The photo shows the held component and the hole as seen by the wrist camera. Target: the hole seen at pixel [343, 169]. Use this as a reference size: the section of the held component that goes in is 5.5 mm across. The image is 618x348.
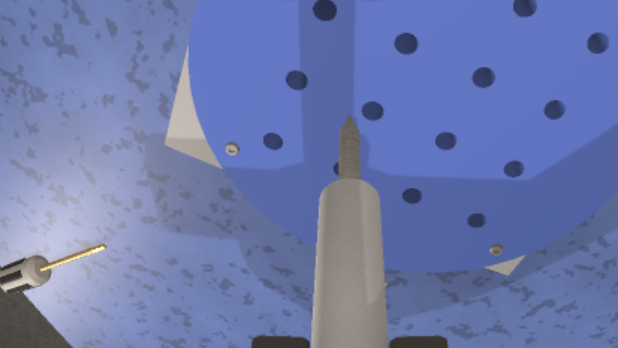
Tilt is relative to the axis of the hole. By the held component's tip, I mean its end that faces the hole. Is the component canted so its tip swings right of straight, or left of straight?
Left
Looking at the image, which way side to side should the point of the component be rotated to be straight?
Right
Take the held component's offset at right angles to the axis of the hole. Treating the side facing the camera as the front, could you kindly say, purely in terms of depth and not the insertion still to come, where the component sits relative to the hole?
In front of it
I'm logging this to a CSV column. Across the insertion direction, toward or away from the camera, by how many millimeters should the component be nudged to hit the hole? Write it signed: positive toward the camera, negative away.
-21.5
